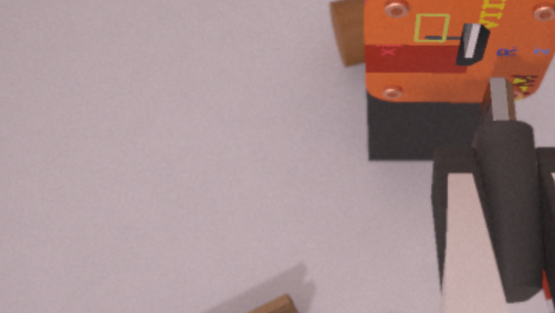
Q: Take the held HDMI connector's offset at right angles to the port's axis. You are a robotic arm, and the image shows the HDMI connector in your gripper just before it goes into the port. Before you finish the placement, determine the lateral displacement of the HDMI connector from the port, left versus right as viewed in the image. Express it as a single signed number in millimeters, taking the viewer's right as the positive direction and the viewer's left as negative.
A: +3 mm
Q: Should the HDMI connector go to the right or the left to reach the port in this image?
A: The left
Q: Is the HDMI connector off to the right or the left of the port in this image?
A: The right
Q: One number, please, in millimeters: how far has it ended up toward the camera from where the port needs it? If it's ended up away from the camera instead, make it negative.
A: -3 mm
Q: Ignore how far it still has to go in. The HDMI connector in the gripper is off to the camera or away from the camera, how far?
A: Away from the camera, 3 mm.
